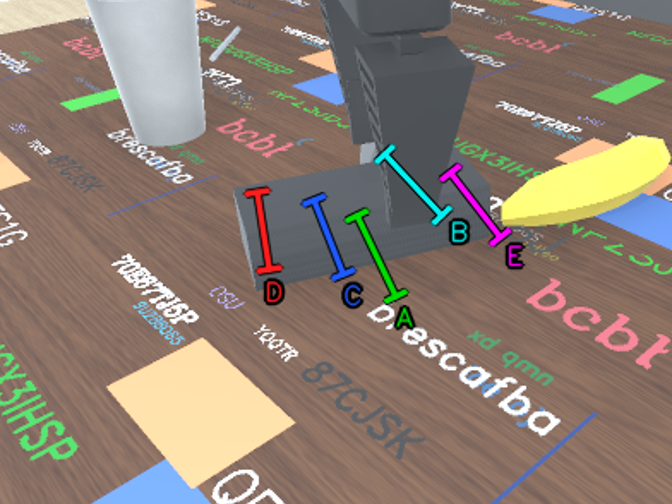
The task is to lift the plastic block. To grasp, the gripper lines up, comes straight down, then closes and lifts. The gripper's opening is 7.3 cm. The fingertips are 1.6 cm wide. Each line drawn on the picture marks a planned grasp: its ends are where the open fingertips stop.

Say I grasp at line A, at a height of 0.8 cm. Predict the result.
A finger hits the plastic block on the way in.
